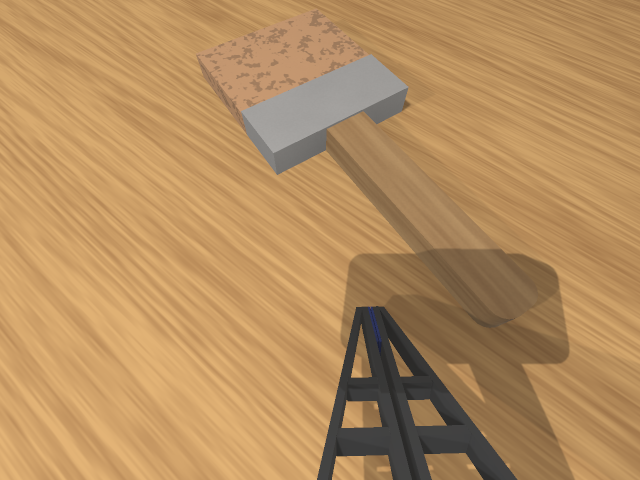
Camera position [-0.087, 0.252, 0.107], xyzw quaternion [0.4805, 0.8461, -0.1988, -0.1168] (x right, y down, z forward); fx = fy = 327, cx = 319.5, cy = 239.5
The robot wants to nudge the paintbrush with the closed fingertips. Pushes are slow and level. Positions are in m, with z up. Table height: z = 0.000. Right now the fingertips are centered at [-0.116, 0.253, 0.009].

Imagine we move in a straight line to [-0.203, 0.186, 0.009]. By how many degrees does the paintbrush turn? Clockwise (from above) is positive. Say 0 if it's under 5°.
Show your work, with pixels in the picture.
The push goes from [369, 313] to [324, 74].
In the picture, it goes mostly up.
The center of mass is at [331, 117]. Projected to the push's height, it's at [331, 112].
The push's line passes through the center of mass.
Pushing up, through the center of mass, slides it with almost no turn.
Answer: 0
